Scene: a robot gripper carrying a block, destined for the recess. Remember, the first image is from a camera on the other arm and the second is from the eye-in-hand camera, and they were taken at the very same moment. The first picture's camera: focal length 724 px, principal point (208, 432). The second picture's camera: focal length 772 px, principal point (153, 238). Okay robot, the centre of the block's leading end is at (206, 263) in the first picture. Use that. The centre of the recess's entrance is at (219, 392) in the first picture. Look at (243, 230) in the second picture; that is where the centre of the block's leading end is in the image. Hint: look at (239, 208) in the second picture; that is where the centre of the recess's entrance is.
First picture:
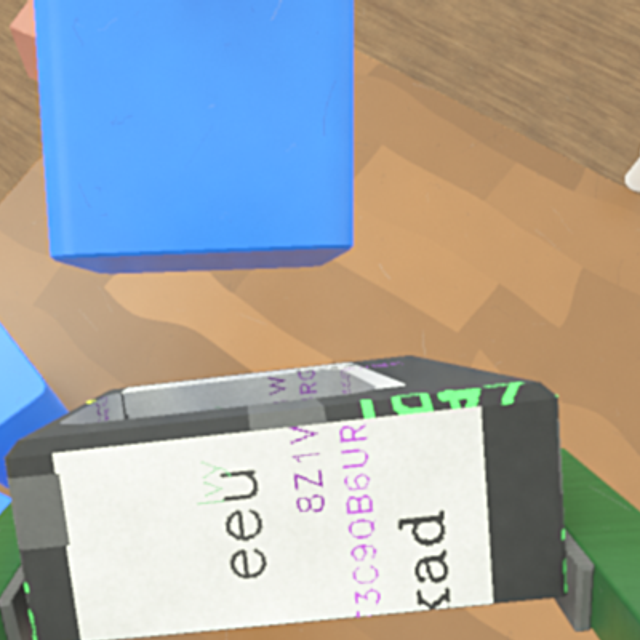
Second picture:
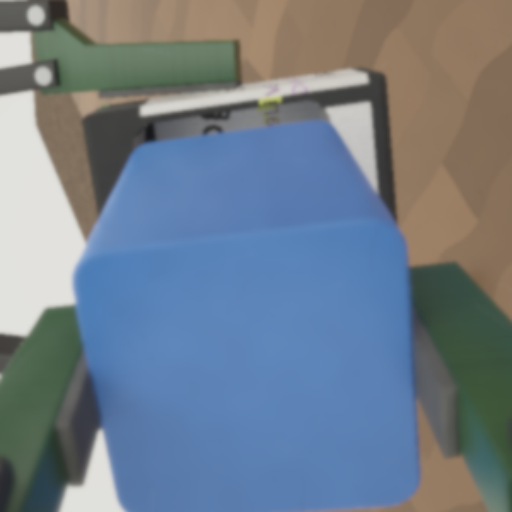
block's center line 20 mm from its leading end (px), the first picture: (202, 134)
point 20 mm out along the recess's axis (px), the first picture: (205, 270)
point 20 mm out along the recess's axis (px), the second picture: (240, 228)
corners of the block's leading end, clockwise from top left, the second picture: (129, 147), (336, 119), (352, 310), (160, 329)
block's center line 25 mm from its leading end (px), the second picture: (245, 276)
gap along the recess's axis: 0.0212 m
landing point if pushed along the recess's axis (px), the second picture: (241, 208)
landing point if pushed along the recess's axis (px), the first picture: (221, 391)

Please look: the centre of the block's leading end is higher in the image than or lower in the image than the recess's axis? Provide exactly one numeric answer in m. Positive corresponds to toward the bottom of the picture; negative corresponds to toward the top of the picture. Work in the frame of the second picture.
0.0001

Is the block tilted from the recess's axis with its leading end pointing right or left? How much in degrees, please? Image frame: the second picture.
0°

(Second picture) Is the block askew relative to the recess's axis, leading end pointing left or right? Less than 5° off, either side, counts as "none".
none

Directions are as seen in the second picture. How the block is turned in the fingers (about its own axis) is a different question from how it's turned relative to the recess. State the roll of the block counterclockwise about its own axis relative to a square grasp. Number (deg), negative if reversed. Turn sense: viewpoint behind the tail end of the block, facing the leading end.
0

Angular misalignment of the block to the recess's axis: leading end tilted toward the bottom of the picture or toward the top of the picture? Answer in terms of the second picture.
up

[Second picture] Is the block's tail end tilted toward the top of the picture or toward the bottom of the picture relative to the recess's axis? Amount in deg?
down, 5°

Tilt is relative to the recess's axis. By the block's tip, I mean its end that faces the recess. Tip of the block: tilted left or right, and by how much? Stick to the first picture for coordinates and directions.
Left by 5°

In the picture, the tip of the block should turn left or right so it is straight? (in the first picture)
right
